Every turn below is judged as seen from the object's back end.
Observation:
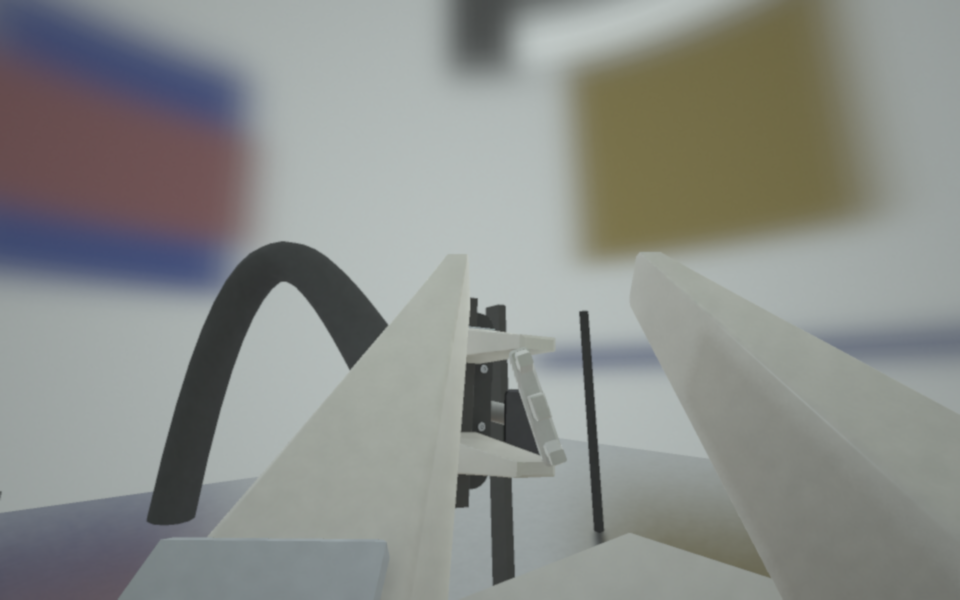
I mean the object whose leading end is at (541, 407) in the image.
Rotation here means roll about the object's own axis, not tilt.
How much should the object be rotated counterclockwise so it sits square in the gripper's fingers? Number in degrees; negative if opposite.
20
